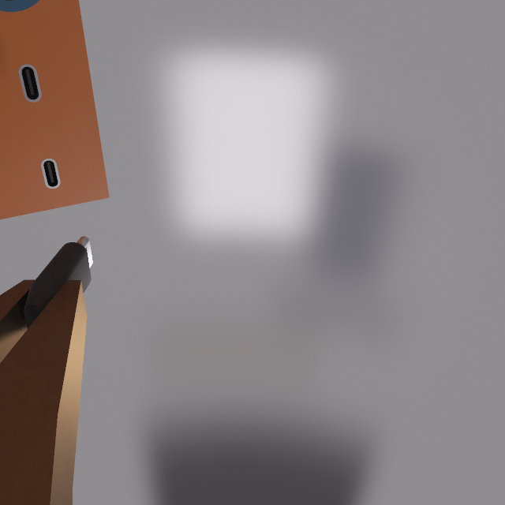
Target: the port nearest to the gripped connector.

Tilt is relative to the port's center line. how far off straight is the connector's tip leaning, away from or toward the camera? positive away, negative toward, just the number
+16.6°
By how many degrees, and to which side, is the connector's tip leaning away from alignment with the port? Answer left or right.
24.9 degrees, right
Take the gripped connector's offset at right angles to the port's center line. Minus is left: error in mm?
2 mm
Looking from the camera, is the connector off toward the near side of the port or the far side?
Far side
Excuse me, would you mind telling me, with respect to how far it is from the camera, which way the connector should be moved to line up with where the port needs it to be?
Nearer the camera
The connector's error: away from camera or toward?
Away from the camera.
